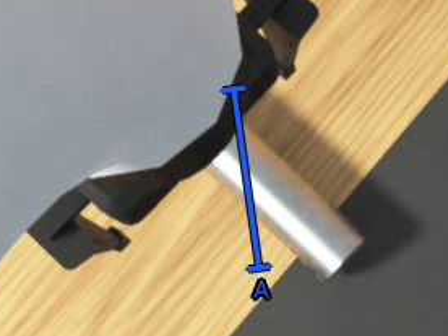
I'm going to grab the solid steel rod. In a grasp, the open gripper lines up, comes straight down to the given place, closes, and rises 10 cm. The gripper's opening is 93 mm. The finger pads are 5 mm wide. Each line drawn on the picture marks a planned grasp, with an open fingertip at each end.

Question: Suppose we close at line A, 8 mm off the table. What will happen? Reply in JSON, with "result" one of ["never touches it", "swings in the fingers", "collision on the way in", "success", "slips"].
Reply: {"result": "swings in the fingers"}
